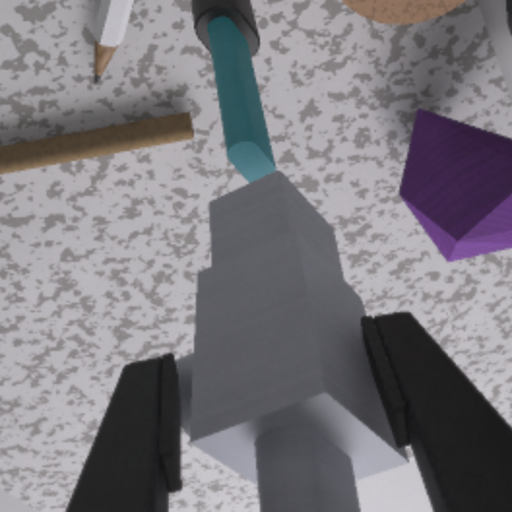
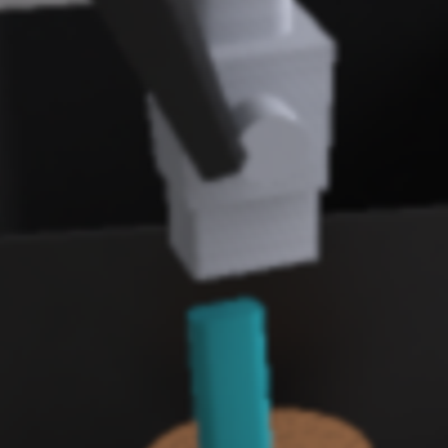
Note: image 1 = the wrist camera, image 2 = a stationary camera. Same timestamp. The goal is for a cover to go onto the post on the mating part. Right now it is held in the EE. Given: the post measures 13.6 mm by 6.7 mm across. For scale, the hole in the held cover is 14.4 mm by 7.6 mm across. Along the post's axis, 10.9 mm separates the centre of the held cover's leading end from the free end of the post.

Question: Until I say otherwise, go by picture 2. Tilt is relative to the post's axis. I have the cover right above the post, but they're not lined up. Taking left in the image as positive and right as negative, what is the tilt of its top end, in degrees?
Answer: -1.7°

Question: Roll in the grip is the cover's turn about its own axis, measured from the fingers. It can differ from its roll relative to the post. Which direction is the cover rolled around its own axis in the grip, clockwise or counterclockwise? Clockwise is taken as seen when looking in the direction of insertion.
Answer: Counterclockwise

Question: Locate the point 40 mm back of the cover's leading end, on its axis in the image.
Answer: [235, 48]

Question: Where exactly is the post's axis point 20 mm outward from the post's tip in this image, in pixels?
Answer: [216, 210]

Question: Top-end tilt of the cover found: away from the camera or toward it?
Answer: The top end is tilted 3.6° toward the camera.

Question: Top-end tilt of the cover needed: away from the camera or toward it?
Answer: The top end needs tilting 3.6° away from the camera.

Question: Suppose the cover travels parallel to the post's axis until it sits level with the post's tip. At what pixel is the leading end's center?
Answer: [247, 305]

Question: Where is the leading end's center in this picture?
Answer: [243, 251]

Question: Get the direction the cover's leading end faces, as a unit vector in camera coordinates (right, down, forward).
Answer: [0.02, 0.91, 0.41]

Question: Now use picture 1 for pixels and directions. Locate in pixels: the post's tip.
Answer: [252, 163]

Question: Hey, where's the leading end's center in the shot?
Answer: [272, 216]

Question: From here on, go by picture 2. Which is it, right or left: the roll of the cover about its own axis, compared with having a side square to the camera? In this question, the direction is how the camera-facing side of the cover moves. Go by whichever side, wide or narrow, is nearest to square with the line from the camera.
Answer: Right

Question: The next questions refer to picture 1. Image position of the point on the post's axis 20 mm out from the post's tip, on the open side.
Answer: [267, 243]

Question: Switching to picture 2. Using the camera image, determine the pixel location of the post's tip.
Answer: [224, 310]

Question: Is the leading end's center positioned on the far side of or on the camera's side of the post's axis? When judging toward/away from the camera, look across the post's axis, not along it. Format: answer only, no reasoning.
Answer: Far side

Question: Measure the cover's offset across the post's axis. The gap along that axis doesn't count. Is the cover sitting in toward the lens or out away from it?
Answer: out

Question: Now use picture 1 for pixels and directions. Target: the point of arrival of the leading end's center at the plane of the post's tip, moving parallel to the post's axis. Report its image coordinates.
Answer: [264, 175]

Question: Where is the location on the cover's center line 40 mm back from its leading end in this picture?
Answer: [301, 431]

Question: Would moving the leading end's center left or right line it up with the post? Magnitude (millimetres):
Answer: Left, 2.0 mm

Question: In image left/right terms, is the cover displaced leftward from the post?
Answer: No
